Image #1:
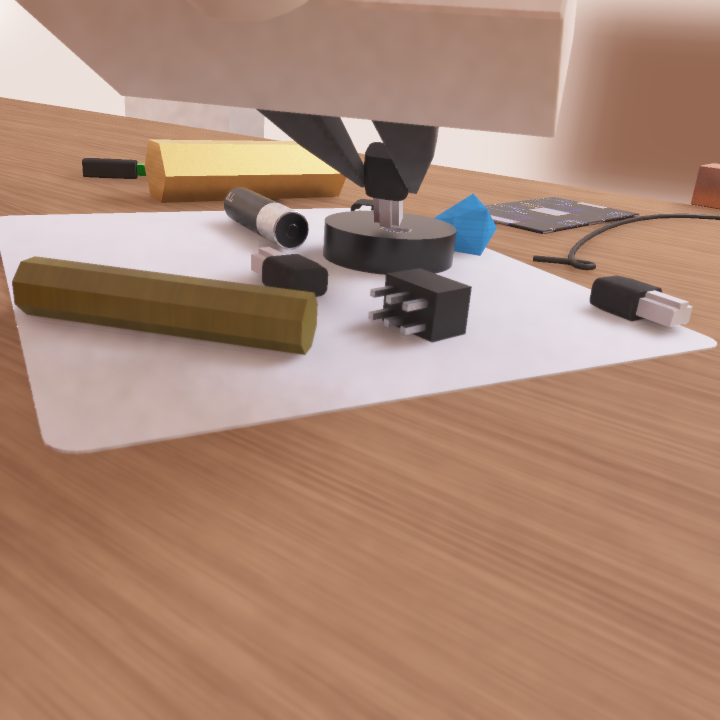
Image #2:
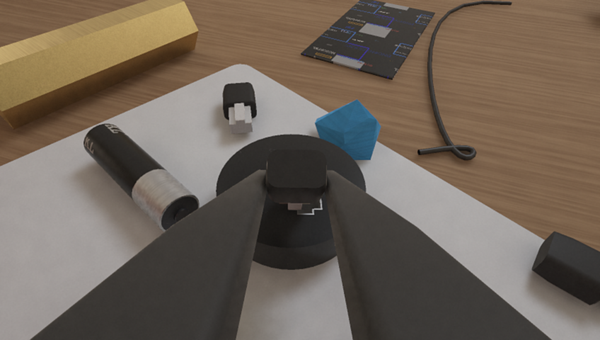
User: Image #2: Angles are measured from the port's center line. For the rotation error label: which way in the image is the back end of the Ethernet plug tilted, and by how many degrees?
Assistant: Right, 2°
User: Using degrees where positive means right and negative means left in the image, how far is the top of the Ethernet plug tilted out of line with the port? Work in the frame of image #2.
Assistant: 2°
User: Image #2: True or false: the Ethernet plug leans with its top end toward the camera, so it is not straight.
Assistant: True
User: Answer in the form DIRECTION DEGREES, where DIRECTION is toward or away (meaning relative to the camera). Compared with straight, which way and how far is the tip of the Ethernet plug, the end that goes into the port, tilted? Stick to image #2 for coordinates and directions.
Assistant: away 27
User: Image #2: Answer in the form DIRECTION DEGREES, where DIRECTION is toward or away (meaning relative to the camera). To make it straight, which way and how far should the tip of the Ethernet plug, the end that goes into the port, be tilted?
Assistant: toward 27
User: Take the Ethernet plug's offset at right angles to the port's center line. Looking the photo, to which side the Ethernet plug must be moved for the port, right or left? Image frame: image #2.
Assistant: Right
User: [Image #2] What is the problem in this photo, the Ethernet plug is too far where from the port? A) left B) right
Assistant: A
